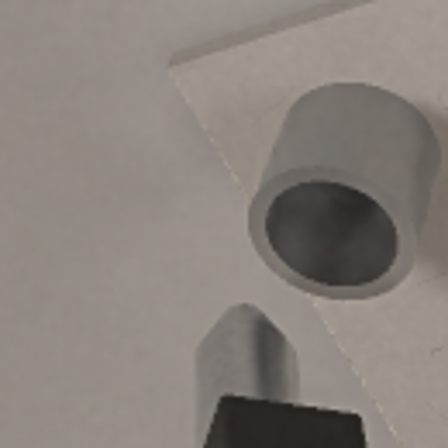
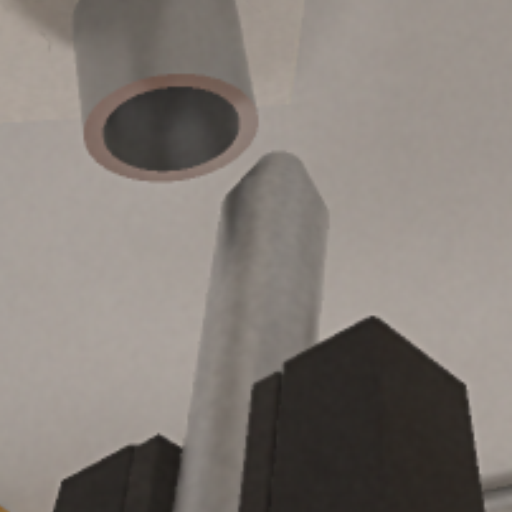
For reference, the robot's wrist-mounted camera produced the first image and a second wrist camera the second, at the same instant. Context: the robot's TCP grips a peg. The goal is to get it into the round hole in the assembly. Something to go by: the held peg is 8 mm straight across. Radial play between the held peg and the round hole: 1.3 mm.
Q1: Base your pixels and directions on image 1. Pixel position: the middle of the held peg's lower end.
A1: (243,321)
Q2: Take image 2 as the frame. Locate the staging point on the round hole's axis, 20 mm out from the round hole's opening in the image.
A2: (206,358)
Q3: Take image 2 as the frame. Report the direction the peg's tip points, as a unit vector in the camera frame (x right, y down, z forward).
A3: [0.02, -0.77, 0.64]
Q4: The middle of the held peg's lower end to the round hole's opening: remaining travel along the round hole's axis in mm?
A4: 6 mm
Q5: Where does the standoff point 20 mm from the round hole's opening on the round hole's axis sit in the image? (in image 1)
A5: (270,420)
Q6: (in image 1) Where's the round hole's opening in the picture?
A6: (331,234)
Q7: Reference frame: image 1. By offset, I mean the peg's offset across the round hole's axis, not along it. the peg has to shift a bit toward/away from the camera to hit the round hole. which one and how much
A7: toward, 6 mm
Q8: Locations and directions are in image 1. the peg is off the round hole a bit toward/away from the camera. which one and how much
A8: away, 6 mm
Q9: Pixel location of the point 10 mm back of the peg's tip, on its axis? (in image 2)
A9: (268,271)
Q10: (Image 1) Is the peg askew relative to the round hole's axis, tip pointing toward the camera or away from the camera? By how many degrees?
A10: away, 6°
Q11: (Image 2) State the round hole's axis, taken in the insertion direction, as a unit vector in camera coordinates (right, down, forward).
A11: [-0.21, -0.83, 0.51]
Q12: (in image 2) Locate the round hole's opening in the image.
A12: (172,130)
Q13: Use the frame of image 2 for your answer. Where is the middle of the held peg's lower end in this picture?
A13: (281,167)
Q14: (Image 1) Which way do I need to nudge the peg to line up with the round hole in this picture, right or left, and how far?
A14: Right, 4 mm
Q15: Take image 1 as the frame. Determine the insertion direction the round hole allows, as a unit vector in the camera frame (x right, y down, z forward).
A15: [0.28, -0.54, 0.80]
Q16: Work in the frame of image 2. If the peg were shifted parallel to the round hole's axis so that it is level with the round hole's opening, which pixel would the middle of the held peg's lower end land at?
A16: (269,108)
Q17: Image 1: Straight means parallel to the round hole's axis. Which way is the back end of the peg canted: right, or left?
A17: It's canted right.
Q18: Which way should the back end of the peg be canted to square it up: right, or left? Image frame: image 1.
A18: It should be canted left.
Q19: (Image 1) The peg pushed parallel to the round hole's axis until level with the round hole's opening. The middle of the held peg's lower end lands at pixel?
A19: (260,273)
